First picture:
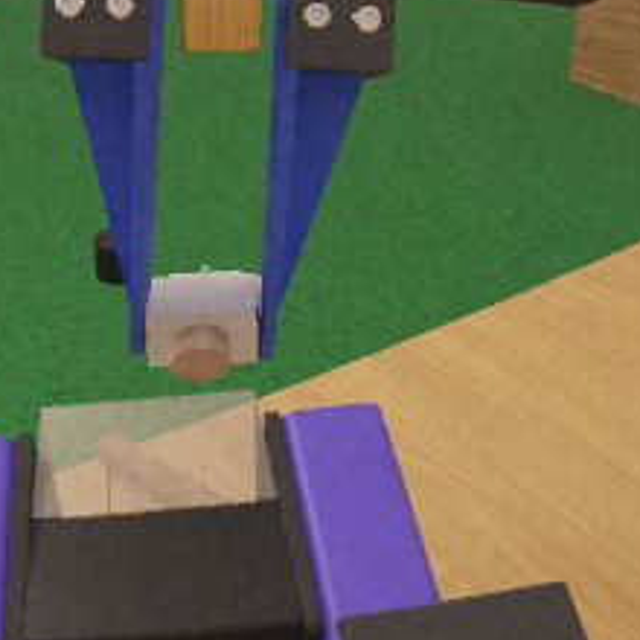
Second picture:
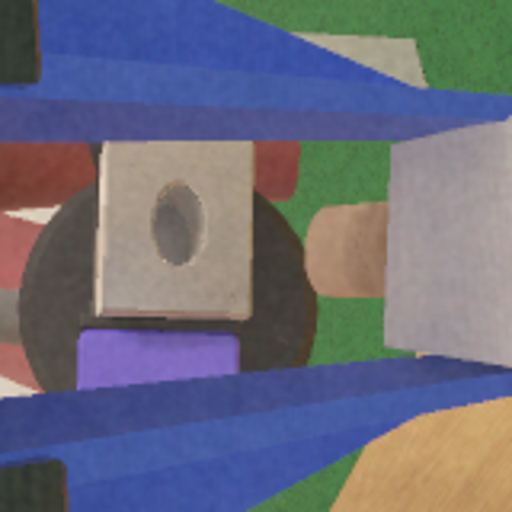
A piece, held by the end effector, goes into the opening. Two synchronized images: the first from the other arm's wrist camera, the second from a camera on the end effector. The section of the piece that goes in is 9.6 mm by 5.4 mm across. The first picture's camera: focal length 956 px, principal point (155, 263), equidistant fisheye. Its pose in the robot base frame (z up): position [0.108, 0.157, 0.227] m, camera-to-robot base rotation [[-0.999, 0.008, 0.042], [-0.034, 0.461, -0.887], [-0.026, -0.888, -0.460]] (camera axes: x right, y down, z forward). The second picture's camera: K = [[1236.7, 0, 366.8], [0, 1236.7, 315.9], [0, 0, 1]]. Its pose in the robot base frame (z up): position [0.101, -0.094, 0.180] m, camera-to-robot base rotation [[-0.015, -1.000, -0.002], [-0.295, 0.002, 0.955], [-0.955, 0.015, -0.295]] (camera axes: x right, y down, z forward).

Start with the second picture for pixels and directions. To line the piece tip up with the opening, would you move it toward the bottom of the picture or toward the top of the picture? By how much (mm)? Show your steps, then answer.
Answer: Tip at (325, 251), opening at (179, 224)
Gap along the axis ≈ 35.0 mm
Pushed straight in, it lands at (266, 285)
Its miss has a component of 58.0 px toward the bottom of the picture
Scale that way ≈ 7.45 px/mm
Offset = 58.0 / 7.45 = 7.8 mm
=> 7.8 mm up

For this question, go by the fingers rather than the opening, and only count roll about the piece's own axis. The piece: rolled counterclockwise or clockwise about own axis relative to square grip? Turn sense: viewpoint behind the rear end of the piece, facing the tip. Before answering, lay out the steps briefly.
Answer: Across its tip, its midline runs from (323, 293) to (326, 209)
Square in the fingers, that would run from (327, 293) to (322, 209)
So it's rolled about 6° clockwise
=> clockwise

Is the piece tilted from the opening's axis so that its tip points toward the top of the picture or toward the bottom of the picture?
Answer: up
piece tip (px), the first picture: (199, 364)
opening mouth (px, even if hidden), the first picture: (154, 462)
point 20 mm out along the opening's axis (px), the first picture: (147, 363)
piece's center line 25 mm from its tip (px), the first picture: (203, 329)
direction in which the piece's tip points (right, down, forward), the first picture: [-0.07, 0.15, -0.99]
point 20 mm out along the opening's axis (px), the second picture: (198, 198)
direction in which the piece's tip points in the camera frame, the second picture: [-0.59, -0.02, 0.81]
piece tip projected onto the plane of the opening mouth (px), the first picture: (222, 526)

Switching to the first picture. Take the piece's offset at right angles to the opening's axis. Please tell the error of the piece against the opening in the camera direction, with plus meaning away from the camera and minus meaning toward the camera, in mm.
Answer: +12.0 mm

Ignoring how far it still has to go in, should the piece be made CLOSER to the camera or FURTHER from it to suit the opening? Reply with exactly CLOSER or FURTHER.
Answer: CLOSER

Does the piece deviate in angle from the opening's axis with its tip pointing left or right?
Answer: left

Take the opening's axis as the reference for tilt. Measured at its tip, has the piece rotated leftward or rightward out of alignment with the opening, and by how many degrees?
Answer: Leftward, 4°
